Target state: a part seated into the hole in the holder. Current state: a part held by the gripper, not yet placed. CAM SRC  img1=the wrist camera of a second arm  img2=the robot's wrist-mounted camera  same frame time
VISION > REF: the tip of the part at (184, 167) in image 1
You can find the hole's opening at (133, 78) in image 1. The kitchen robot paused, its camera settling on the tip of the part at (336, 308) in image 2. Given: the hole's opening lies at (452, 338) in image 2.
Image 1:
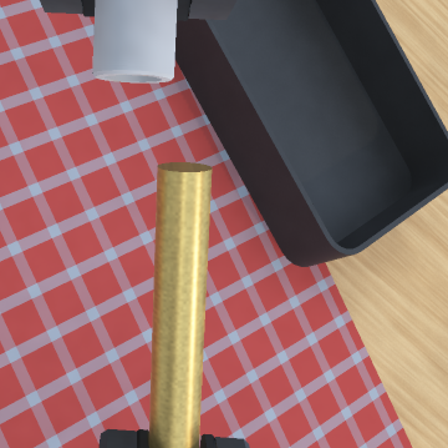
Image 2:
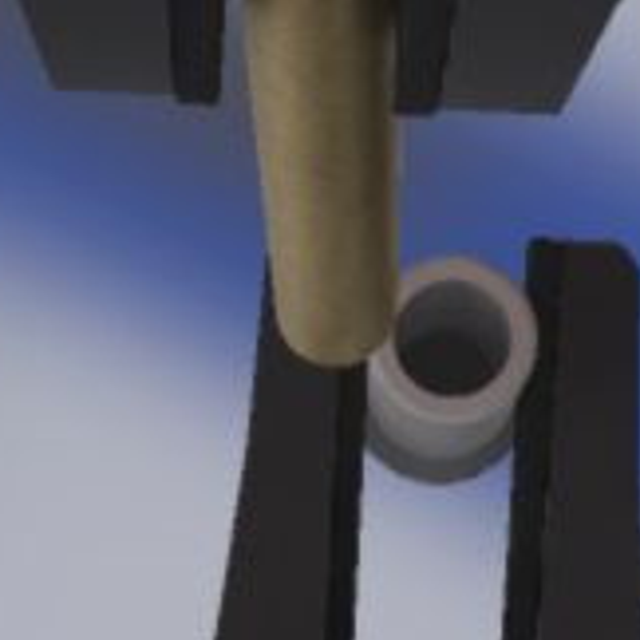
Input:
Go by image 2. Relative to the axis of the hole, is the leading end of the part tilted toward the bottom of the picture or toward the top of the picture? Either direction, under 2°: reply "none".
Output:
Down
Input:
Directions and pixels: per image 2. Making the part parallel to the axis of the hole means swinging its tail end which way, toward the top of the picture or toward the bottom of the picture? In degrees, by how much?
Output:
Down, 11°
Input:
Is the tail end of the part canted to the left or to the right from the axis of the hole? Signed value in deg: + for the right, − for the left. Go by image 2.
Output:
0
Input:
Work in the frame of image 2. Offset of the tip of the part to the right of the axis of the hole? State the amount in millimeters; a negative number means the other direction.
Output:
-7.0
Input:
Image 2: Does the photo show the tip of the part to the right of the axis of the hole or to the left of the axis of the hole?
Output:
Left
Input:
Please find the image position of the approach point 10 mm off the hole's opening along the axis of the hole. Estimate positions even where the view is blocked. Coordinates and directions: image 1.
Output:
(129, 157)
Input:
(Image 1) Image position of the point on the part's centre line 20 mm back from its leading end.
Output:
(178, 315)
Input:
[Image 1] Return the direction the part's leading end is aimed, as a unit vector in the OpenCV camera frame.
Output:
[0.02, -0.97, -0.23]
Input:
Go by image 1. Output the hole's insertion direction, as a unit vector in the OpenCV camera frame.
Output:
[0.04, -1.00, -0.04]
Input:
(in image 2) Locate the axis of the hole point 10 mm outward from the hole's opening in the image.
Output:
(458, 313)
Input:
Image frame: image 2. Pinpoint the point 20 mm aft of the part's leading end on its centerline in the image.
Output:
(330, 171)
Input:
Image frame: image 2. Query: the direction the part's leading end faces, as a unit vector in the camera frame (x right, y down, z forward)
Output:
[0.06, 0.19, 0.98]
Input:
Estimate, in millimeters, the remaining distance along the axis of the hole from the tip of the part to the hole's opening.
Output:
10.9 mm
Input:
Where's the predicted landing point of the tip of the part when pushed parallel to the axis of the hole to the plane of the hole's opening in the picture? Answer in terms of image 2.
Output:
(338, 335)
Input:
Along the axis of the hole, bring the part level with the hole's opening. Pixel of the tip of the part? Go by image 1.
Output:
(188, 80)
